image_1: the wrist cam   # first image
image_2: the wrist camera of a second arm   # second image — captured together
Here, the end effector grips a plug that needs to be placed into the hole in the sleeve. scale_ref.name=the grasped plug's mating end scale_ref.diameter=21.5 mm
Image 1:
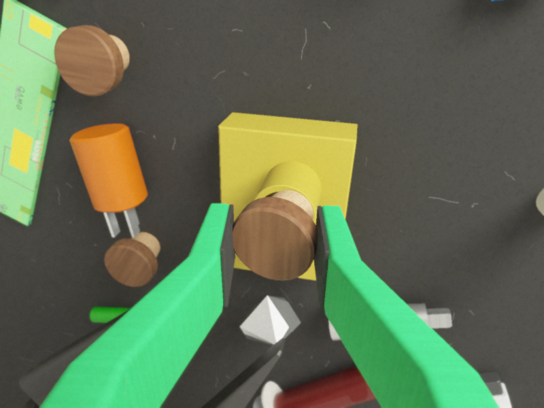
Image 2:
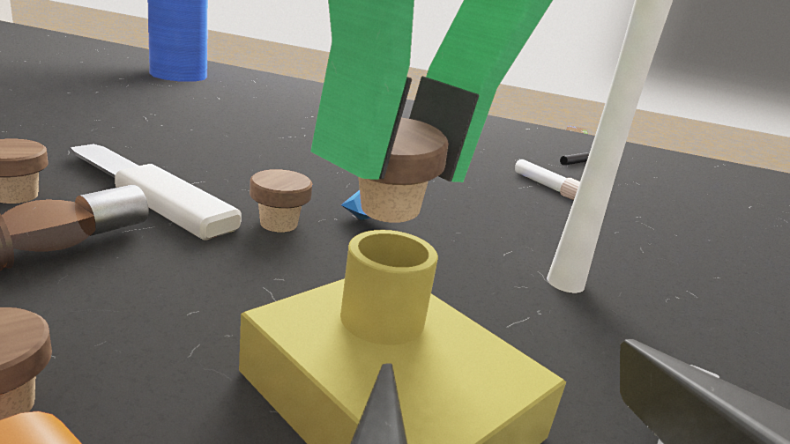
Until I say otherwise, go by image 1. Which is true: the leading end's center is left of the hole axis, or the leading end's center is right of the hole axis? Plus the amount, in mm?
2.3 mm right

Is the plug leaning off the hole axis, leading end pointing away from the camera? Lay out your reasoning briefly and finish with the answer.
If it were straight, the plug would be seen about 31° from end-on
It's seen about 35° from end-on
Its tail end leans 35 - 31 = 4° away from the camera, so its leading end points toward the camera
=> No

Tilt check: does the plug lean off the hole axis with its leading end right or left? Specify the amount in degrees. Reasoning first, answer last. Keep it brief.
Leading end at (290, 211)
20 mm back along its center line: (274, 240)
If it were straight, that would be at (281, 239)
The difference has a component of 6.4 px left
At about 2.9 px/mm, that's 6.4 / 2.9 = 2.2 mm
Its tail end leans asin(2.2 / 20) = 6° that way, so its leading end points right
=> 6 deg right

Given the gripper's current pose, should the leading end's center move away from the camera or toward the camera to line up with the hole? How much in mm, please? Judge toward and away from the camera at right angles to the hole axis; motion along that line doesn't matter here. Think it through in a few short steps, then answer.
Image 1: leading end at (290, 211), hole at (283, 214)
Image 2: leading end at (390, 207), hole at (393, 249)
Let g be the gap along the axis, d the offset away from image 1's camera, and s the offset to the right in image 1
s ≈ 2.3 mm
In image 1 it looks -2.2 mm out along the axis: 0.52 g + 0.85 d - 0.01 s = -2.2
In image 2 it looks 12.9 mm out along the axis: 0.89 g - 0.38 d + 0.25 s = 12.9
Solving: g = 10.1 mm, d = -8.7 mm
=> 8.7 mm away

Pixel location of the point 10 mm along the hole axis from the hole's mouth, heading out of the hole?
(278, 227)

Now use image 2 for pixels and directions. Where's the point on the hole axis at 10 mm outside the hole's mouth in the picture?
(398, 219)

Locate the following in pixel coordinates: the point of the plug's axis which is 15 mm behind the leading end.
(394, 163)

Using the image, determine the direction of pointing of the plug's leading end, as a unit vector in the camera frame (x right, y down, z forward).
[-0.08, 0.85, 0.52]

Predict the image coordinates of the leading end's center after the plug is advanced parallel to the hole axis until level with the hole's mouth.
(386, 235)

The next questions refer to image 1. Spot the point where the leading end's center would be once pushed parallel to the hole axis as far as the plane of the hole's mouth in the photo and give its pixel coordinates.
(294, 199)
